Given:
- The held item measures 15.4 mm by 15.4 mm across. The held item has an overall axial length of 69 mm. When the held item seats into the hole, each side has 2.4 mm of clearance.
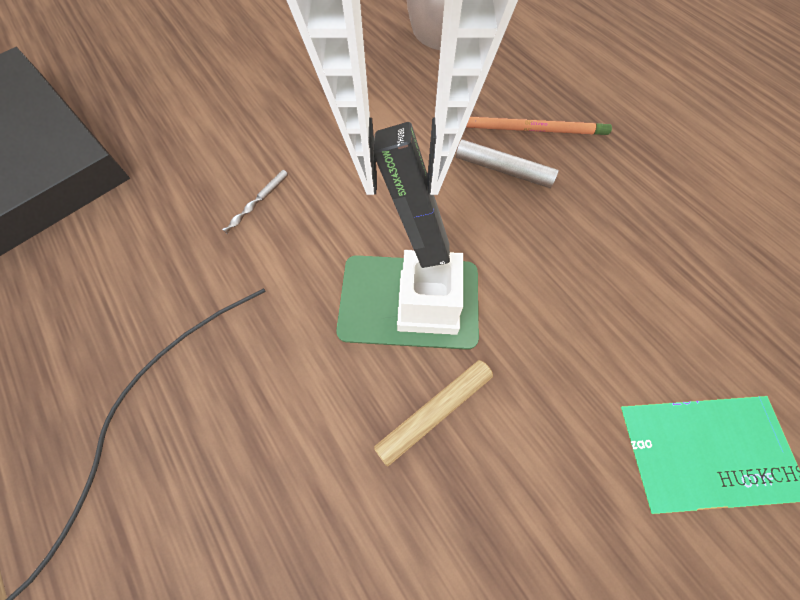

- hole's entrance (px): (432, 277)
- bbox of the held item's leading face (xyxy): [422, 243, 449, 268]
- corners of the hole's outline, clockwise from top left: (415, 259), (451, 261), (451, 295), (413, 293)
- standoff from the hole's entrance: 12 mm
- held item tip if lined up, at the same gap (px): (434, 266)
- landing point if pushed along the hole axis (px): (433, 266)
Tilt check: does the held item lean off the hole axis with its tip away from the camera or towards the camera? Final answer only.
towards
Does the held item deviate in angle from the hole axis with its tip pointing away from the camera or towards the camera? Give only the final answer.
towards
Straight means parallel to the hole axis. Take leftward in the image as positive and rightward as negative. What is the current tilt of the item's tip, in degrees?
-20°
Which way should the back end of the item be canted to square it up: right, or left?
It should be canted right.
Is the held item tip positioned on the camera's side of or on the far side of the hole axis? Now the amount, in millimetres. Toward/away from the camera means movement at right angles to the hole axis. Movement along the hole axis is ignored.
7 mm to the far side
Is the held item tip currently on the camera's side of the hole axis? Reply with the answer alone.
no
